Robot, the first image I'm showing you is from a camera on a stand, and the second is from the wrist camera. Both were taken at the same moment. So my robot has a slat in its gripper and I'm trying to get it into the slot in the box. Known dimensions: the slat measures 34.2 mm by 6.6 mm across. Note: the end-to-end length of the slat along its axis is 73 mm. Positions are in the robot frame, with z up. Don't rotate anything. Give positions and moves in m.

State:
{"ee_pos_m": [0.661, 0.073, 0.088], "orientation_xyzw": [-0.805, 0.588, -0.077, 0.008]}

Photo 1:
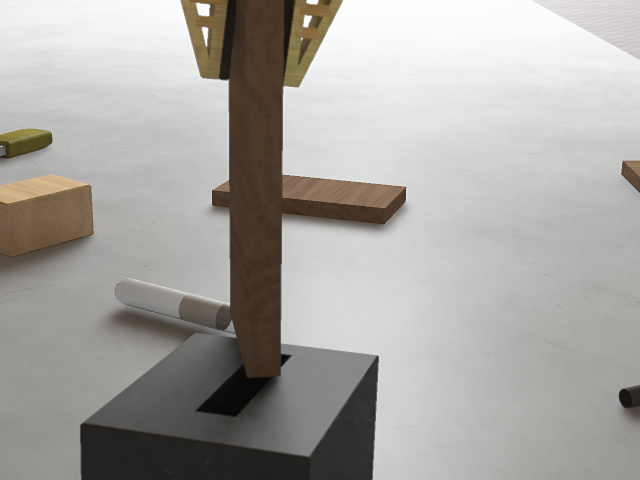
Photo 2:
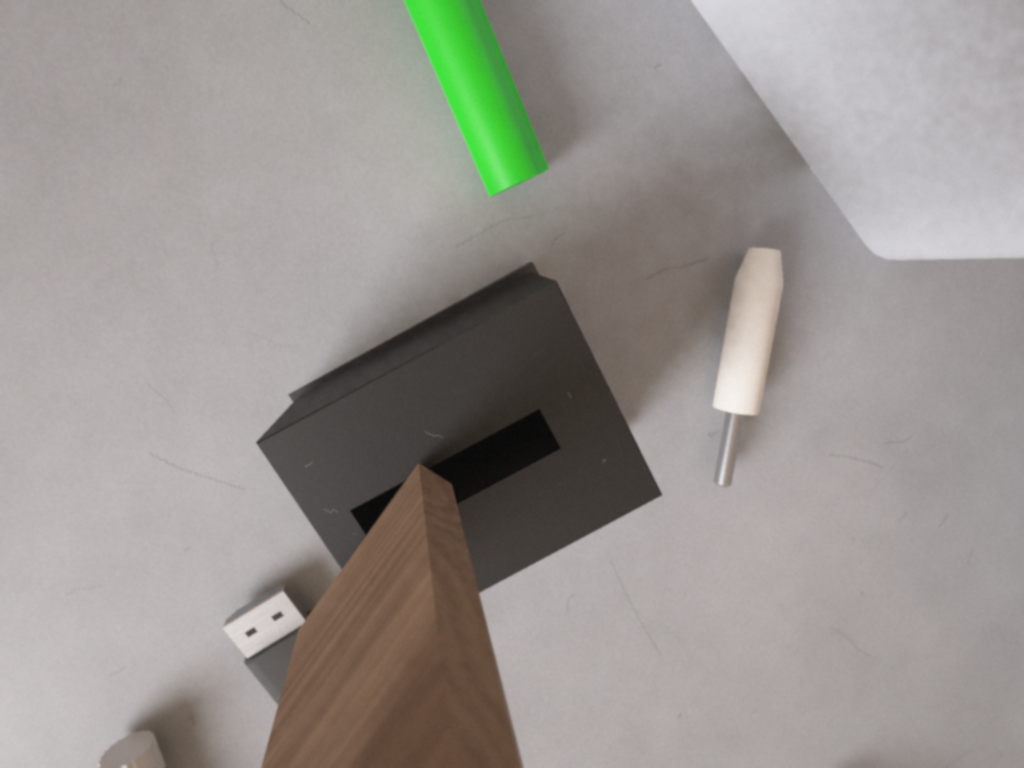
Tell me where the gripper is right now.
[0.661, 0.073, 0.088]
